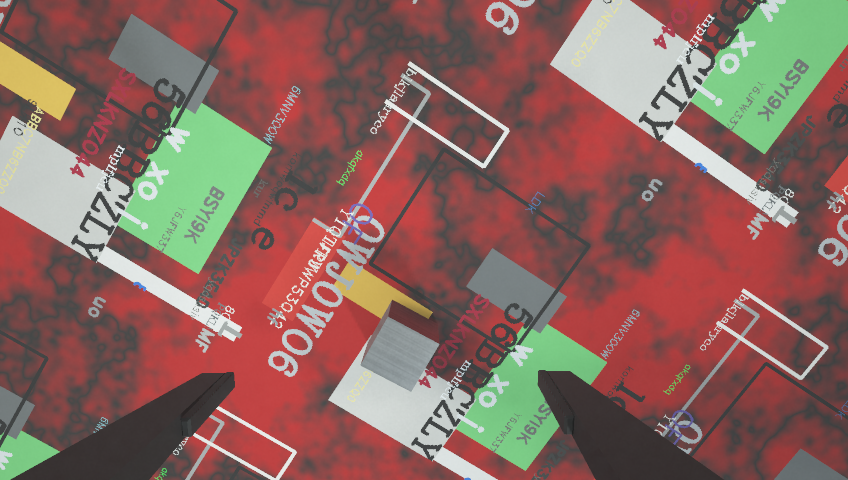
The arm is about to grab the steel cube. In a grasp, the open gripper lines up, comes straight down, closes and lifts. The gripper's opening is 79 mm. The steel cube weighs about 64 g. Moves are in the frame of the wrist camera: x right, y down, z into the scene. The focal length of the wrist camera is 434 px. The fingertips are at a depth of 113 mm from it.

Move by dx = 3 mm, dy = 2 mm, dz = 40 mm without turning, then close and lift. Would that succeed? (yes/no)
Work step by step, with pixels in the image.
Open fingertips: (292, 347) and (515, 345)
Their height above the table: 16 mm
Way in: clear.
The fingers overlap it by 4 mm from their tips.
Width at the pads: 24 mm
Once gripped, the pads press on it about 20° from head-on.
Weight: about 64 g
Center of mass: (401, 343), 2 mm horizontally from the middle of where it's gripped
The pads can hold that.
Answer: yes

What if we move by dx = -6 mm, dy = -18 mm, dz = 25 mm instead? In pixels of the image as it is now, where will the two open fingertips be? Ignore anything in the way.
(250, 297) and (497, 296)

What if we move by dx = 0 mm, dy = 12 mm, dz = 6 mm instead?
(244, 417) and (532, 415)
